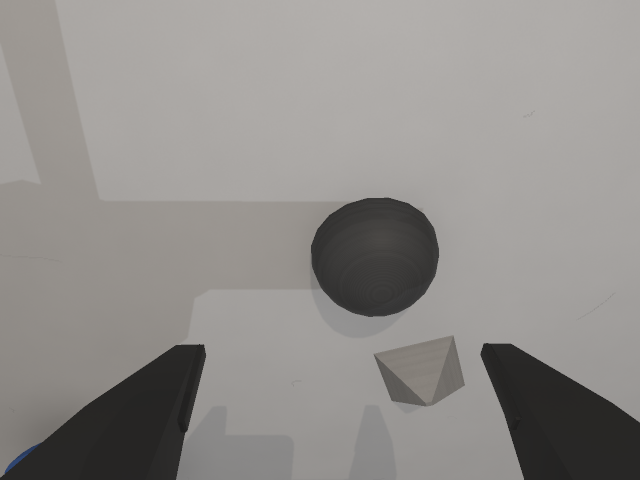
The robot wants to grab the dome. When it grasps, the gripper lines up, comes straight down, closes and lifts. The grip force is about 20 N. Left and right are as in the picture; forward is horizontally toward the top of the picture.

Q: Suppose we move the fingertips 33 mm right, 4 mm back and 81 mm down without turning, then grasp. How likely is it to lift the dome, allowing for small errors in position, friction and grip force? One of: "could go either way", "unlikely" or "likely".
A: unlikely

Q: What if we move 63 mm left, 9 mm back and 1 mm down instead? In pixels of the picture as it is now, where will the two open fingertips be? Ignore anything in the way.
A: (7, 368) and (275, 366)

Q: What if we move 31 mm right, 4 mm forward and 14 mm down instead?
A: (309, 306) and (566, 306)

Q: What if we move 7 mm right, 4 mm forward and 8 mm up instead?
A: (222, 361) and (516, 360)

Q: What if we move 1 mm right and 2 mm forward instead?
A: (209, 344) and (487, 343)
